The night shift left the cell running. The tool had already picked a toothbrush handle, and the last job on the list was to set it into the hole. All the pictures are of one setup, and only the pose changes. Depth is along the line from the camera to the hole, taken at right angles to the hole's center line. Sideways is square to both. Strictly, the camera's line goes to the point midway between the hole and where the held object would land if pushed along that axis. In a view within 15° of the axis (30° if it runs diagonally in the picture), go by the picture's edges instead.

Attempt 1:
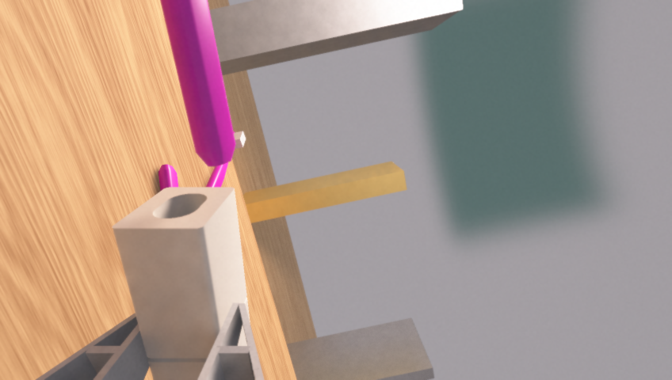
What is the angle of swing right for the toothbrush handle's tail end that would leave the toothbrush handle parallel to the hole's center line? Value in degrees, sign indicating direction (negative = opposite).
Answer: 4

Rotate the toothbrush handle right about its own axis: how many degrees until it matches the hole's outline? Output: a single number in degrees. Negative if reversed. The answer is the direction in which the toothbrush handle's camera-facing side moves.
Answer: 12

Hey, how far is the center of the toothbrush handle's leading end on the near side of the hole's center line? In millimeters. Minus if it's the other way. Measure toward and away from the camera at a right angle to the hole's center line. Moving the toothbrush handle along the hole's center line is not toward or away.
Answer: -5

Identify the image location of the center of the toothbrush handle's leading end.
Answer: [219, 163]

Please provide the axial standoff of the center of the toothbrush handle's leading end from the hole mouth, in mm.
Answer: 8

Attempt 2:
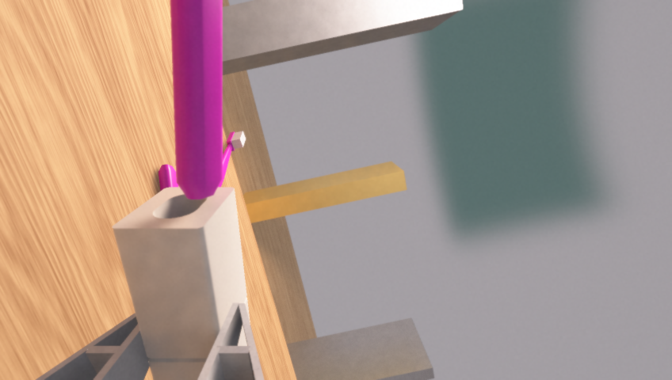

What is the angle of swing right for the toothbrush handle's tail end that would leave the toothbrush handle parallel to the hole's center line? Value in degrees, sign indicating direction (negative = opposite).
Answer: -7

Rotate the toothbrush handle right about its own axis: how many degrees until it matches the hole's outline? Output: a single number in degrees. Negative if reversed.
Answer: 15

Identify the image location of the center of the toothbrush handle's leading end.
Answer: [200, 195]

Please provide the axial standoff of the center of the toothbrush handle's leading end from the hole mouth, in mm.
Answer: 2

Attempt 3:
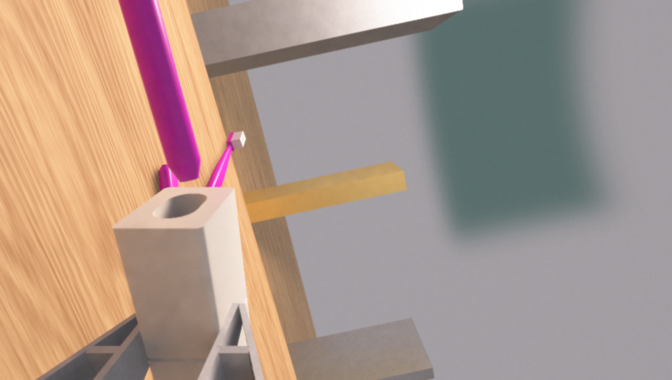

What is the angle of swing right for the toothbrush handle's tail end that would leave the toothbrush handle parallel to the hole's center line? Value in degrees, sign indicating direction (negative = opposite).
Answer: 6

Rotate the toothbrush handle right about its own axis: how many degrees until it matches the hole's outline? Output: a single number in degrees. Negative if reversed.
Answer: -27

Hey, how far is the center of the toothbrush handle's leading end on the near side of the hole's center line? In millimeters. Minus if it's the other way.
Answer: 3

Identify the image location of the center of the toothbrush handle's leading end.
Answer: [189, 178]

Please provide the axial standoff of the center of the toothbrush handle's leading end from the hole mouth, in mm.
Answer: 7

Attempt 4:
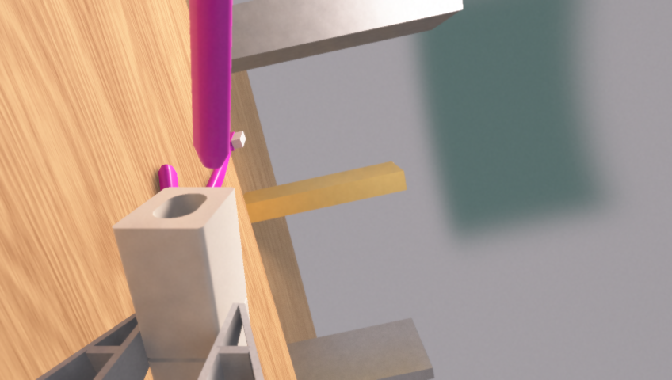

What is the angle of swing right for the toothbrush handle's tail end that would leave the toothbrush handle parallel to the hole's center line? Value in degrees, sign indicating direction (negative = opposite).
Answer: -7

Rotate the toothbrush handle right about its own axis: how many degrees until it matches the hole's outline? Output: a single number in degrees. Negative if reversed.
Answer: -34

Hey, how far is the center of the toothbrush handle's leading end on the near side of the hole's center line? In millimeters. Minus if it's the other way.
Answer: -2

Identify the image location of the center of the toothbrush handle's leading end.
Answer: [211, 163]

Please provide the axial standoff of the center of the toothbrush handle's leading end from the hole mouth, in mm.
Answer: 9

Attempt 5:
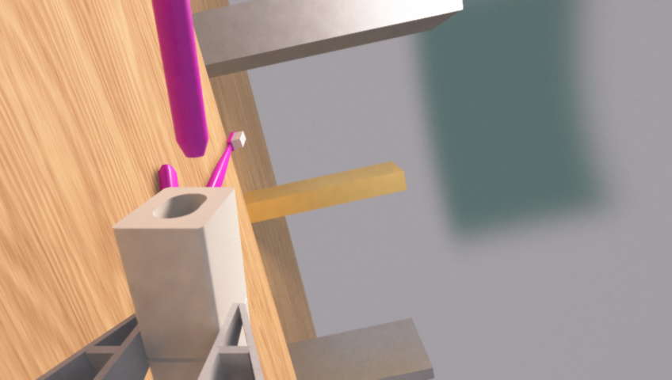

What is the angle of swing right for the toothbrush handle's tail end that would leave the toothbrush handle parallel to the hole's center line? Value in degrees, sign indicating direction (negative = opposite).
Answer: 0

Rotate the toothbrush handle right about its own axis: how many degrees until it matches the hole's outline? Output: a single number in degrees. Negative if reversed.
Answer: -23

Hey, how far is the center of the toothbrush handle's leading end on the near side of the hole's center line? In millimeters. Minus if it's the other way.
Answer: -1

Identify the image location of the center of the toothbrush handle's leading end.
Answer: [194, 154]

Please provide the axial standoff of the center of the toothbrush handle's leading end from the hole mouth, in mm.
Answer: 12

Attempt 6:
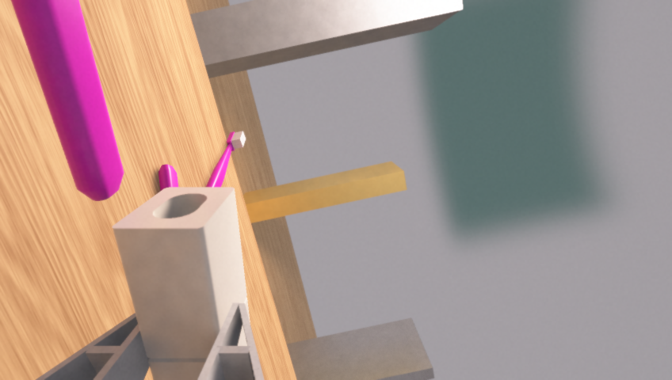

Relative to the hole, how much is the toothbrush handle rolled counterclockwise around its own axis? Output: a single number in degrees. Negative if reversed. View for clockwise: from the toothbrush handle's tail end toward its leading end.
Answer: 0

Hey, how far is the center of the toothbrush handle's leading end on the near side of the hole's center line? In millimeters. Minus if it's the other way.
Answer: -14

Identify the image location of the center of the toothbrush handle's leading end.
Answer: [105, 193]

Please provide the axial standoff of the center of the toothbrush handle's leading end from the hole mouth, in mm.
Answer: 1

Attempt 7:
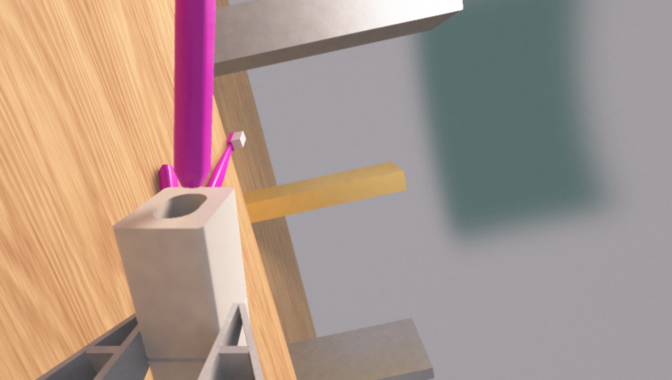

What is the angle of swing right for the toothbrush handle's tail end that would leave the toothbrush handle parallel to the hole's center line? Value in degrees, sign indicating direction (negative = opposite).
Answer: -9

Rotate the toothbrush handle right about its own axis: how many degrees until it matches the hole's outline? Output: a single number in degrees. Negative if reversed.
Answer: -6

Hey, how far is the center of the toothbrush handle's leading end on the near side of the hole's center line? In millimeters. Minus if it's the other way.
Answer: -3

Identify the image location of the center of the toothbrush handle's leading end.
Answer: [192, 185]

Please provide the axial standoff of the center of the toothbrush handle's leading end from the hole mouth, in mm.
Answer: 4

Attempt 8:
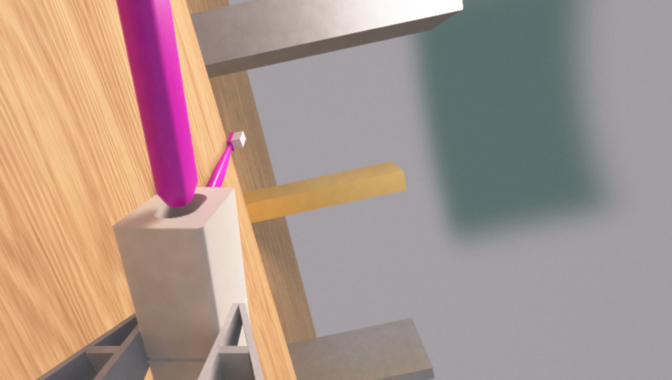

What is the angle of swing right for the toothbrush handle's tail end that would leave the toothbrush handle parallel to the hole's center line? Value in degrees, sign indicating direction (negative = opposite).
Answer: 0

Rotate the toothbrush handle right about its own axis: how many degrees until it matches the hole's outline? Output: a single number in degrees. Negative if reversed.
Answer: 0

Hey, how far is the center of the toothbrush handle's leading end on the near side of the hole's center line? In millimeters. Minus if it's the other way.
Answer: 0

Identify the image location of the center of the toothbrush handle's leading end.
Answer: [180, 201]

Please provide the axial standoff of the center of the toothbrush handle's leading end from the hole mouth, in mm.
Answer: 1
